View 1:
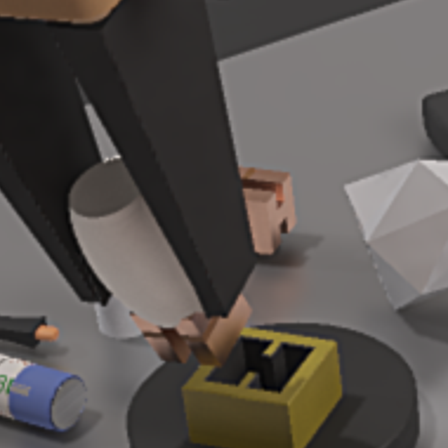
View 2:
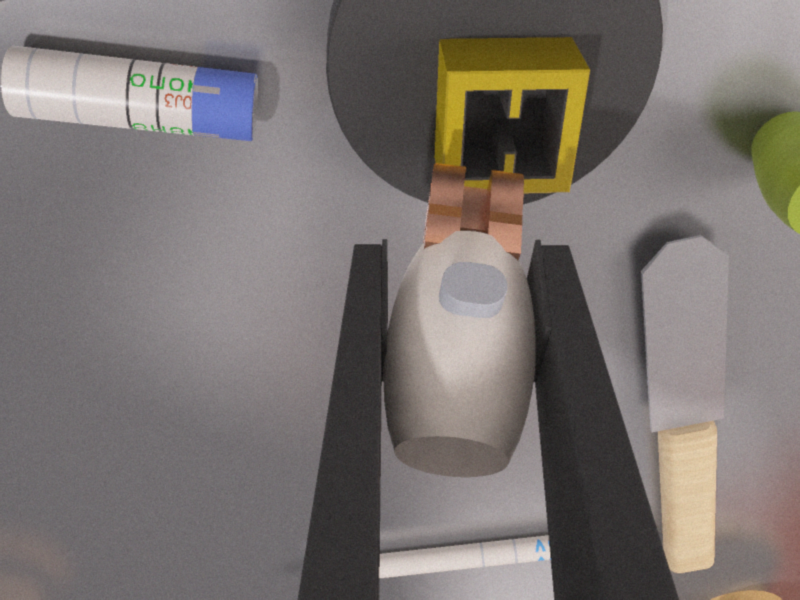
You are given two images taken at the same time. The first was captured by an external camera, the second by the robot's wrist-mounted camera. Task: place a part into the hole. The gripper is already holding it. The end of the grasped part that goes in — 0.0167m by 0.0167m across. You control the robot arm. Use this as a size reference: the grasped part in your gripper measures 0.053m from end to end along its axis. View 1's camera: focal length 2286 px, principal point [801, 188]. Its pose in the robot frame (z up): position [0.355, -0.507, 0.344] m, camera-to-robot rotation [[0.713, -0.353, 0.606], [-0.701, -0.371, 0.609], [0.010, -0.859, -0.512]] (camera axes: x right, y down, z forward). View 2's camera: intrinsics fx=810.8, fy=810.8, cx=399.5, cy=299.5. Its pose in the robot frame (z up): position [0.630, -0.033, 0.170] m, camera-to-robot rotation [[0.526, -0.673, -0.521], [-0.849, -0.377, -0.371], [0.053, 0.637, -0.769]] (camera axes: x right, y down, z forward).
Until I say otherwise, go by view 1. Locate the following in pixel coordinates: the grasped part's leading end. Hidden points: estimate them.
[208, 337]

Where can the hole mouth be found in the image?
[260, 363]

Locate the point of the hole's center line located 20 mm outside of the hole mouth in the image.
[250, 293]

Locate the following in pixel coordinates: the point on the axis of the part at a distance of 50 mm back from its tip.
[114, 197]

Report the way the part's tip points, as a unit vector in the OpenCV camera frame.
[0.22, 0.66, 0.72]

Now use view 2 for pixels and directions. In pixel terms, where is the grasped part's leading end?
[472, 195]

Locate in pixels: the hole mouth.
[512, 136]

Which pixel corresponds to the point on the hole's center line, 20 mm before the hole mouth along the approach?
[530, 190]

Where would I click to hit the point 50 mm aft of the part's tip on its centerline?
[452, 437]

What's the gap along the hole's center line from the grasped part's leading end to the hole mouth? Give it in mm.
10.6 mm

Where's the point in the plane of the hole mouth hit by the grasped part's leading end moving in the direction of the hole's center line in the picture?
[466, 167]

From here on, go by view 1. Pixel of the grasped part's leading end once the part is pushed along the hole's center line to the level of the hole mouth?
[213, 374]

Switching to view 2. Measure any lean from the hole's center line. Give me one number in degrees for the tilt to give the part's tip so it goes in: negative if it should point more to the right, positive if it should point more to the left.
+15°

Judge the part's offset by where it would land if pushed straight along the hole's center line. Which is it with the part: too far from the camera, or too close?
Too far from the camera, 3.8 mm.

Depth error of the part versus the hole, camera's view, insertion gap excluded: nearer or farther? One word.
farther

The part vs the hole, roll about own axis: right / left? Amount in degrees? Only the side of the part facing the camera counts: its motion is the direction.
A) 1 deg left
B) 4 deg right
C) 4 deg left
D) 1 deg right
B

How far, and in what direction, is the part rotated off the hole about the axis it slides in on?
4 degrees clockwise

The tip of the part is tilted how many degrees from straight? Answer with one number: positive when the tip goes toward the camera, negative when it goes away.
+16°

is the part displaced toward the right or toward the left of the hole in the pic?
toward the left

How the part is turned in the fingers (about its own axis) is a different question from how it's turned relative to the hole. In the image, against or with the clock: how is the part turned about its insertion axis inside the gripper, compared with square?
with the clock

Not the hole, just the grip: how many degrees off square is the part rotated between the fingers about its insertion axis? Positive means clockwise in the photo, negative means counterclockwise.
3°

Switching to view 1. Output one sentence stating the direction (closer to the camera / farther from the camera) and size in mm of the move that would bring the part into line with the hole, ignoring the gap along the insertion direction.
Move it 1.5 mm farther from the camera.

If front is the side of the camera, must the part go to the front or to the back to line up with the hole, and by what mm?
To the back, 1.5 mm.
